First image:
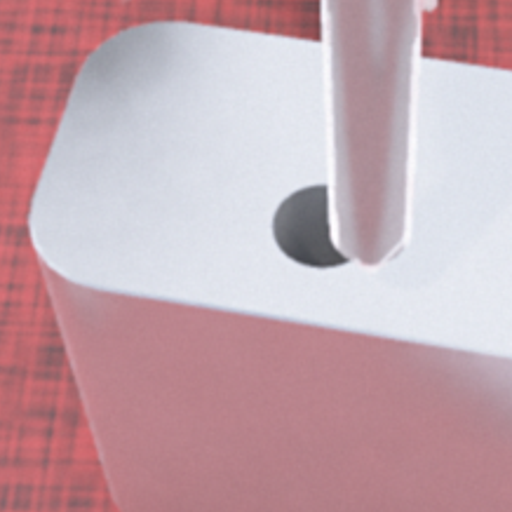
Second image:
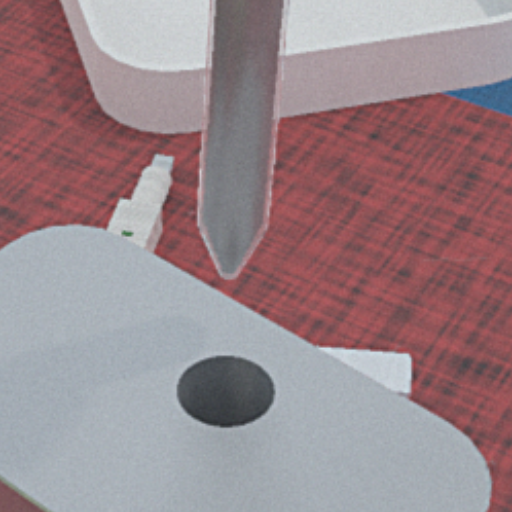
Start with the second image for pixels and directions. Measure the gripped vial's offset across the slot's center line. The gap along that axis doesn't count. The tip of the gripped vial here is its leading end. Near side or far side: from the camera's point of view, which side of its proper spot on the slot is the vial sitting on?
Far side
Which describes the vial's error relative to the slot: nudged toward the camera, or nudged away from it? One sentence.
It's nudged away from the camera.
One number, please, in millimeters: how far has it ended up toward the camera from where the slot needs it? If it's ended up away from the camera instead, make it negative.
-12.3 mm
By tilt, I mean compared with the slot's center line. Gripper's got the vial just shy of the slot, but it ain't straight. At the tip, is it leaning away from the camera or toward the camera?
Toward
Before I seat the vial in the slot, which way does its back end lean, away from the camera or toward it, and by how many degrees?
Away from the camera, by 5 degrees.
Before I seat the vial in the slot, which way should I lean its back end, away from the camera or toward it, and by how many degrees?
Toward the camera, by 5 degrees.
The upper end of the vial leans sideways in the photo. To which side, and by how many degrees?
Right, 3°
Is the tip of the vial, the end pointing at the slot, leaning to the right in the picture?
No
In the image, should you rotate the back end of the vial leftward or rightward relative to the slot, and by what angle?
Leftward, 3°
